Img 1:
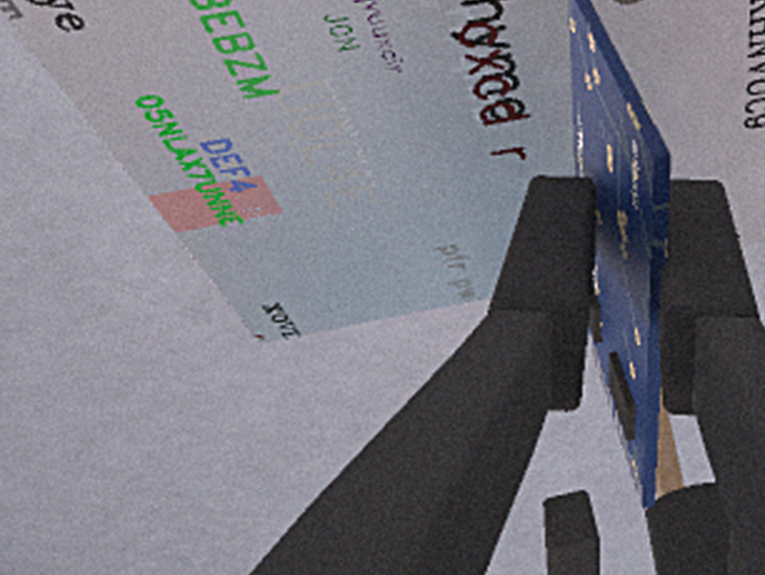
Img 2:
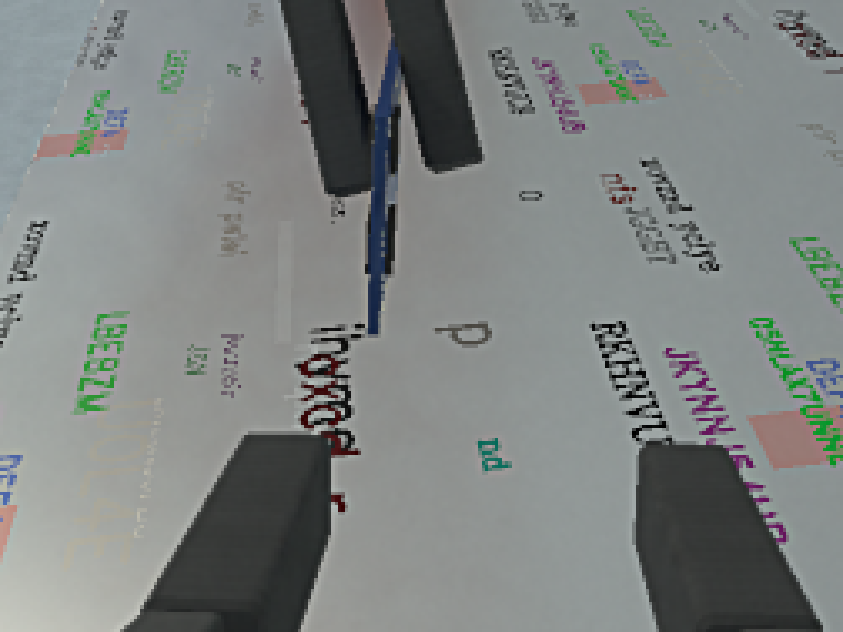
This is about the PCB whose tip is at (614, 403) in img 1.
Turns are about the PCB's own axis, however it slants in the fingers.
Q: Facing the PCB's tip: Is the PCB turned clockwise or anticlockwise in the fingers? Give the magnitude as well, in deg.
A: Clockwise, 19 degrees
